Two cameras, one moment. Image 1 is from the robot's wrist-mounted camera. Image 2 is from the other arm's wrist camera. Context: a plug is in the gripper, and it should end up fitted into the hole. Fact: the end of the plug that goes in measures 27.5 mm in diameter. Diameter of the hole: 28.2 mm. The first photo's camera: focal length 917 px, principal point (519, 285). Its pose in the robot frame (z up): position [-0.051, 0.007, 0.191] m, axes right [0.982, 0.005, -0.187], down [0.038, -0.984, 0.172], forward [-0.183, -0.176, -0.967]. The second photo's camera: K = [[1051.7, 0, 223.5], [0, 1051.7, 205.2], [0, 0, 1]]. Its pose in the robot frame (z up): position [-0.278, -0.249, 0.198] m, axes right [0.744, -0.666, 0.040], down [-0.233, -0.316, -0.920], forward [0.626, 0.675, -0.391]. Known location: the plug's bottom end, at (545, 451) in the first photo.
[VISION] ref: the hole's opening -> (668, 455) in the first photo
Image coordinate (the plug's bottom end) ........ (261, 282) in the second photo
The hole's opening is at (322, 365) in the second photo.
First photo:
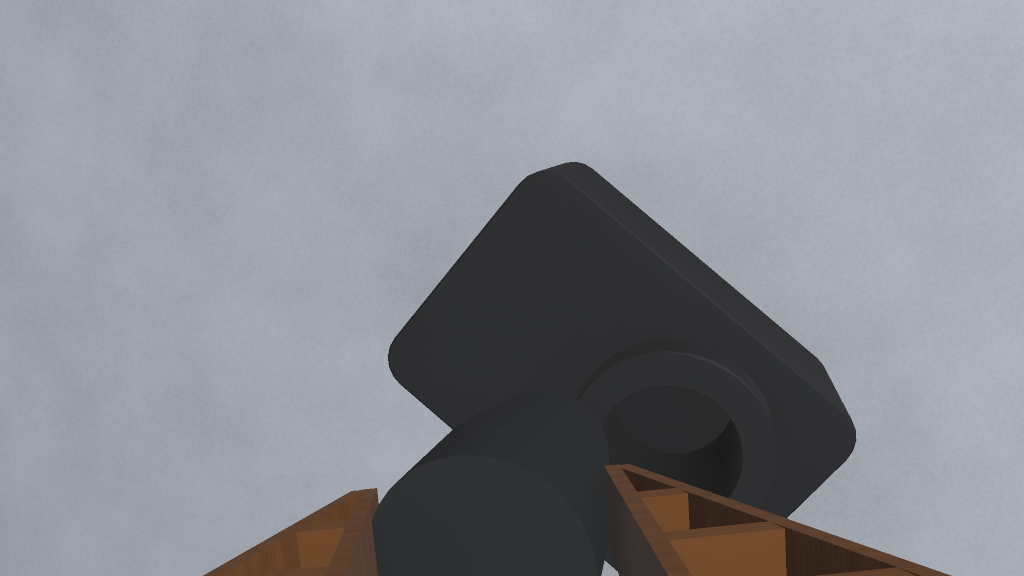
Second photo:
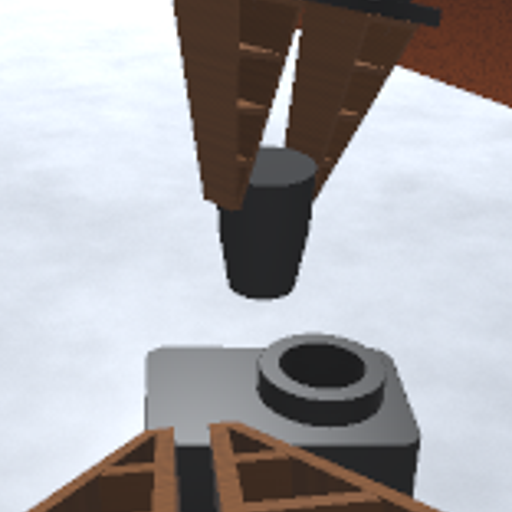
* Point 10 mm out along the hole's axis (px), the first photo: (666, 474)
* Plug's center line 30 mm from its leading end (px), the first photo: (498, 534)
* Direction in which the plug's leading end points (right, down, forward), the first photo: [0.23, -0.19, 0.95]
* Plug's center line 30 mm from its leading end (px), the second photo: (265, 194)
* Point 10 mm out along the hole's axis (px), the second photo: (324, 338)
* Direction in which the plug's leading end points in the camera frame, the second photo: [-0.02, 0.90, 0.43]
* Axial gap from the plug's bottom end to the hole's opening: 31.4 mm
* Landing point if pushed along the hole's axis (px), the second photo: (256, 370)
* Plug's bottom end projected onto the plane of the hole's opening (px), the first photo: (571, 395)
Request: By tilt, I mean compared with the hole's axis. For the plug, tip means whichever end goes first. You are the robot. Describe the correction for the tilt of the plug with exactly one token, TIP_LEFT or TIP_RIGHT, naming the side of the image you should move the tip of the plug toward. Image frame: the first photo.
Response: TIP_LEFT
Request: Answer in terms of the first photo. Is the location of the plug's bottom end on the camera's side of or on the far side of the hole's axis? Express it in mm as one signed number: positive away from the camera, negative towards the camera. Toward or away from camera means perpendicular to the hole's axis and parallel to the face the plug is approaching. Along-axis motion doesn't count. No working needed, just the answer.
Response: -6.5
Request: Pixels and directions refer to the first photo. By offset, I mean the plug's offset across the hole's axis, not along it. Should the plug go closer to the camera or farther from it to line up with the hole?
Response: Farther
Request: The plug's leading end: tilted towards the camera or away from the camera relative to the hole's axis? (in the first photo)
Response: Towards
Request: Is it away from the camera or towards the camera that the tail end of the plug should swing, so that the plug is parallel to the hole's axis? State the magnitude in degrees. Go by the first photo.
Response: Towards, 2°
